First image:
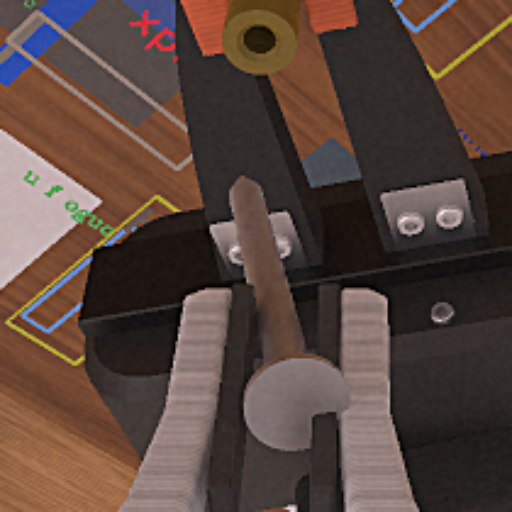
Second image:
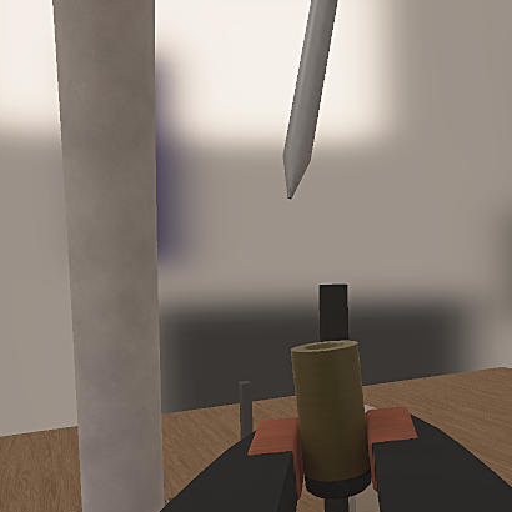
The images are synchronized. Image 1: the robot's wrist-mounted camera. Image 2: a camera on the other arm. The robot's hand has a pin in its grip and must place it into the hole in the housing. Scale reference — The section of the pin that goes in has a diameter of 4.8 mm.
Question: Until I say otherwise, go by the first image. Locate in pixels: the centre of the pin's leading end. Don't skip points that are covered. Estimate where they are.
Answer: (241, 177)
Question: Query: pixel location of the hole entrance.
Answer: (259, 43)
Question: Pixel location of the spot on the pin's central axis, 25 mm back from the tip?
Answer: (258, 245)
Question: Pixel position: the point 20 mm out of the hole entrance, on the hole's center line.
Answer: (249, 112)
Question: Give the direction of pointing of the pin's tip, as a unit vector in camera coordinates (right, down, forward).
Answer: [-0.19, -0.35, 0.92]
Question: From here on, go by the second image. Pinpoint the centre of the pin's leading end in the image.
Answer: (289, 198)
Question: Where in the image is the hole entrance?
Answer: (324, 346)
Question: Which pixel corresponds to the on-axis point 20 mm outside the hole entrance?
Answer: (312, 237)
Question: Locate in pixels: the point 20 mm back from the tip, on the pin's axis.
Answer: (308, 91)
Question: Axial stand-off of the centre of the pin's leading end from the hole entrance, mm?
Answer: 26 mm
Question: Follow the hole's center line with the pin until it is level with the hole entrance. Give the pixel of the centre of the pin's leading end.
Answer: (306, 353)
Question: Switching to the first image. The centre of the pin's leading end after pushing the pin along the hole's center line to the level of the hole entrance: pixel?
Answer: (255, 80)
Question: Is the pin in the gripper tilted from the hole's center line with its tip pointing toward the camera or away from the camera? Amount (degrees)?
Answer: away, 18°
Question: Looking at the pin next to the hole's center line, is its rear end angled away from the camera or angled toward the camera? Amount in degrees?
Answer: toward, 18°
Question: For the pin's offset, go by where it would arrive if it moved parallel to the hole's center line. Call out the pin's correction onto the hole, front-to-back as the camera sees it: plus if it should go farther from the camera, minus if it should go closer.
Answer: -7 mm
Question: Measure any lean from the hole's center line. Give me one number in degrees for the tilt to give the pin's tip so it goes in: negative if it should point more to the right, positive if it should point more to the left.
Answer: -8°
